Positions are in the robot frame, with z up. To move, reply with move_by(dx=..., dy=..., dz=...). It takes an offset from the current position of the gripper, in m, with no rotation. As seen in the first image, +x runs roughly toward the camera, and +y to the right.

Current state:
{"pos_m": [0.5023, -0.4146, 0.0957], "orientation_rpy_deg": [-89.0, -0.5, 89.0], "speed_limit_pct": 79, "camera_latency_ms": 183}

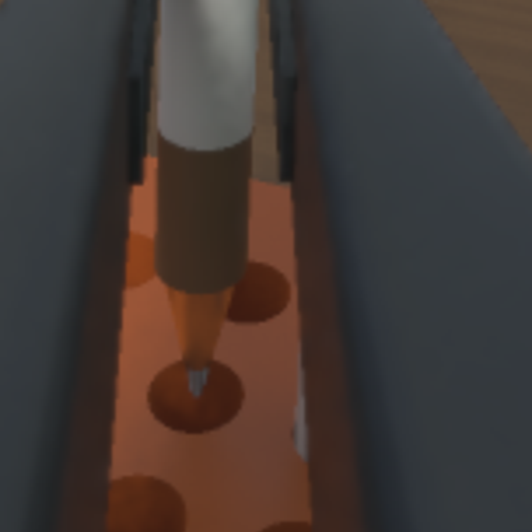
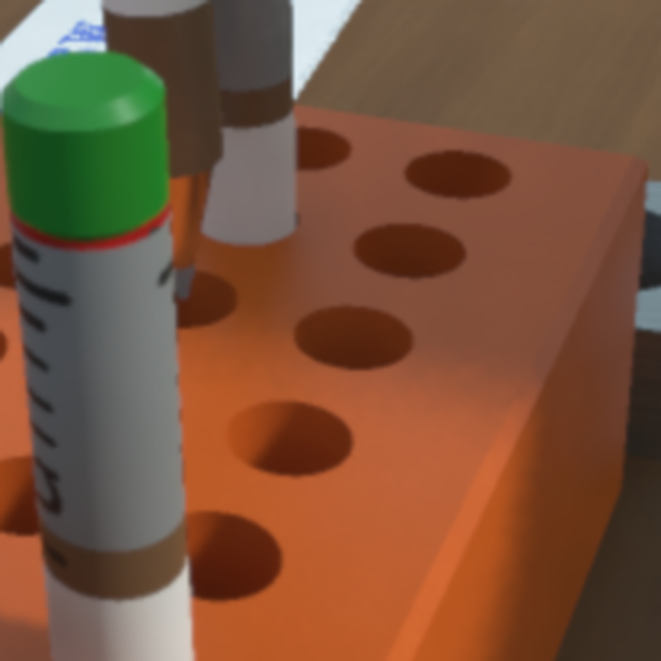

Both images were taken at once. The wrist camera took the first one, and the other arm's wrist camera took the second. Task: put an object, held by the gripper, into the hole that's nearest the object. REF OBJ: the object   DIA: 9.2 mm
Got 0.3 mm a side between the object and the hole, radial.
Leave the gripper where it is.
move_by(dx=0.0000, dy=0.0000, dz=0.0000)

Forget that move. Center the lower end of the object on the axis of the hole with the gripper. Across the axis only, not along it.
move_by(dx=0.0000, dy=0.0000, dz=0.0000)

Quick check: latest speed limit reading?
79%
